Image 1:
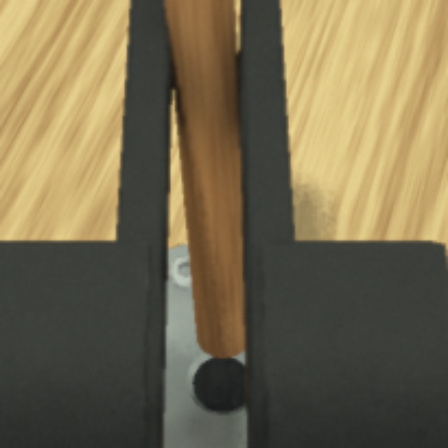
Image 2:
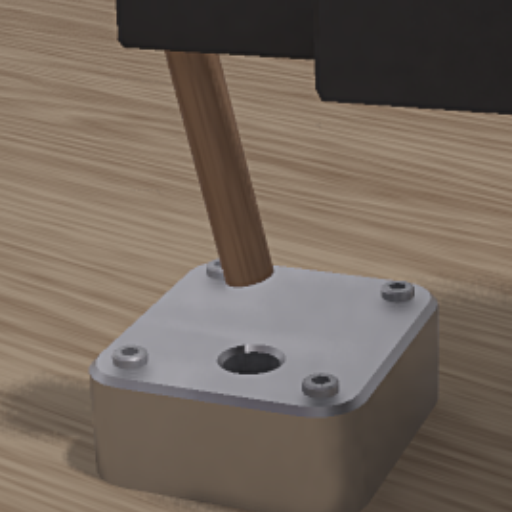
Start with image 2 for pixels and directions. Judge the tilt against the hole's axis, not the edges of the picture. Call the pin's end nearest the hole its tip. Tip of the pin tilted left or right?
Right
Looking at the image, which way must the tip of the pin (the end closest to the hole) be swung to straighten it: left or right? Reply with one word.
left
